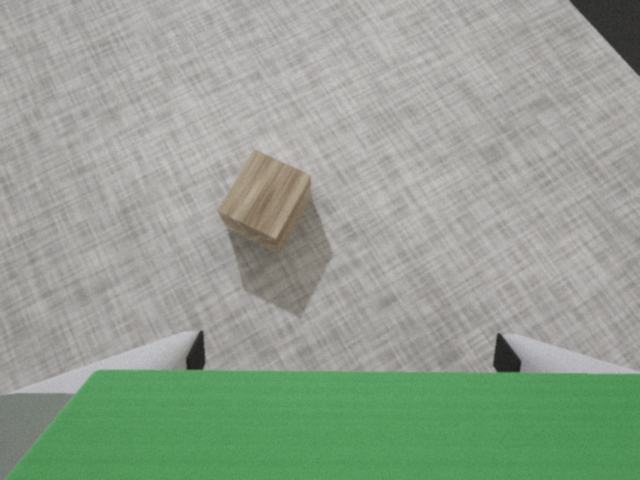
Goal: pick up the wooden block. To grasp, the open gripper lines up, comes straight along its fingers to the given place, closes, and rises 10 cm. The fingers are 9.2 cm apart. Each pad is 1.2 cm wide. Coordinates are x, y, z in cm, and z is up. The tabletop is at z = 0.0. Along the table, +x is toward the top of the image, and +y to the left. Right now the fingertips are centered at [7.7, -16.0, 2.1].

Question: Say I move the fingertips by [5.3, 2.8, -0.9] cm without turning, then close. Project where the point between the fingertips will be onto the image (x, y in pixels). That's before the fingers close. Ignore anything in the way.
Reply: [268, 202]

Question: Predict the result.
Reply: It's held firmly, and lifts cleanly.
